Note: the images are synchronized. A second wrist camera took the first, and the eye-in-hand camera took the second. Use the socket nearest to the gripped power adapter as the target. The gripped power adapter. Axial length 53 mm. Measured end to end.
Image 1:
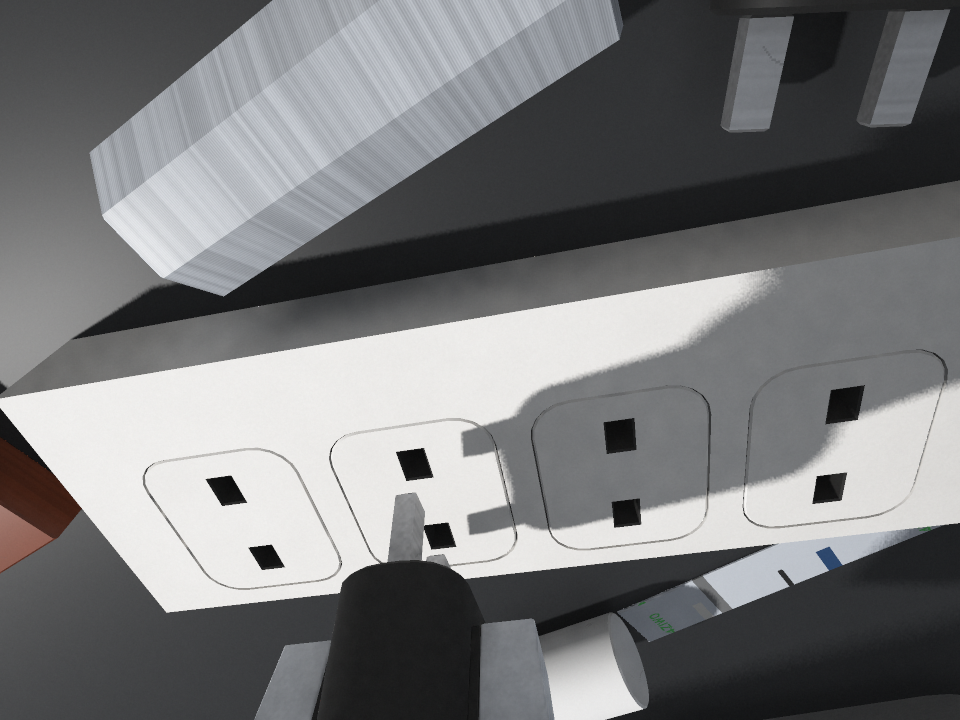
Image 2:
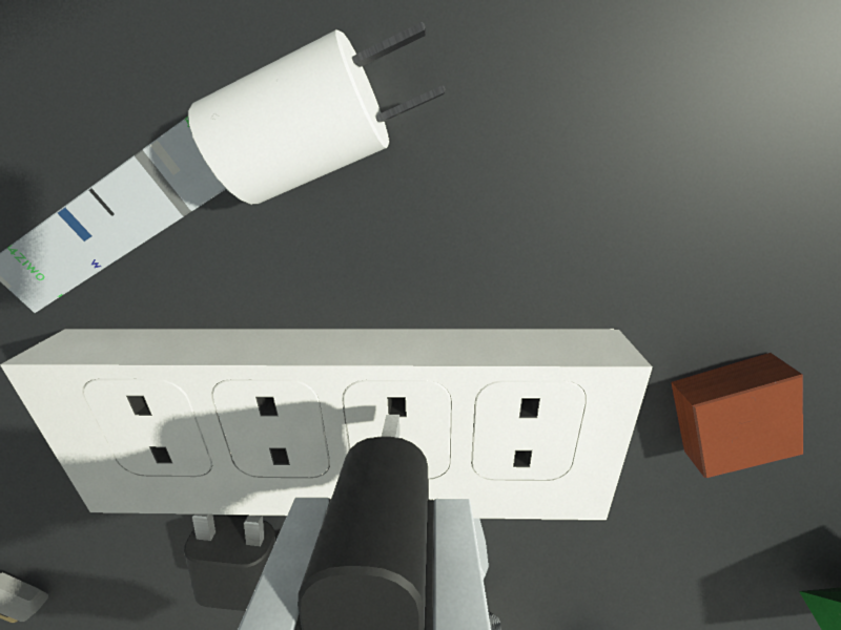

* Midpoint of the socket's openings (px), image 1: [428, 502]
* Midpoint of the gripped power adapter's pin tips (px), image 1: [425, 533]
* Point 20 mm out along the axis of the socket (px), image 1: [417, 582]
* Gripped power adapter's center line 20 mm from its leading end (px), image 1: [419, 633]
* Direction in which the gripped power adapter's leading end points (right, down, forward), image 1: [-0.01, -0.65, 0.76]
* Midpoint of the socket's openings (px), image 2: [398, 433]
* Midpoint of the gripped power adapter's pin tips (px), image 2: [394, 453]
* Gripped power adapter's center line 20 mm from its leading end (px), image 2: [386, 504]
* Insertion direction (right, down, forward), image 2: [0.02, -0.44, 0.90]
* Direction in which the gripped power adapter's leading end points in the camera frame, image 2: [0.03, -0.31, 0.95]
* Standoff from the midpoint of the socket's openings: 0.009 m
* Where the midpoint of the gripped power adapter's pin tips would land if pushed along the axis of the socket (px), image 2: [397, 433]
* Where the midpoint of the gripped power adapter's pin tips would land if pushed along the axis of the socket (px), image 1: [429, 502]
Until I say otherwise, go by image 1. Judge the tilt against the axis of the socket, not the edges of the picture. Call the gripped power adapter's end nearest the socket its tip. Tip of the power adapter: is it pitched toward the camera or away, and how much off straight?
Toward, 8°
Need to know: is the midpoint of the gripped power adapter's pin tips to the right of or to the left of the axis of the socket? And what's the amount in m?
0.000 m
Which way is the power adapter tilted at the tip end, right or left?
Left
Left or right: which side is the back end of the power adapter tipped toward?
Right
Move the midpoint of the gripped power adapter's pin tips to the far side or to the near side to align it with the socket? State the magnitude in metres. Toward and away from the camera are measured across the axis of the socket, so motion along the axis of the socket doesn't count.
0.000 m
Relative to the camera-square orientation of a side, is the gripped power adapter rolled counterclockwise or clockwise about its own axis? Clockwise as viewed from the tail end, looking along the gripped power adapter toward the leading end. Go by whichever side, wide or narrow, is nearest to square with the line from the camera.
Counterclockwise
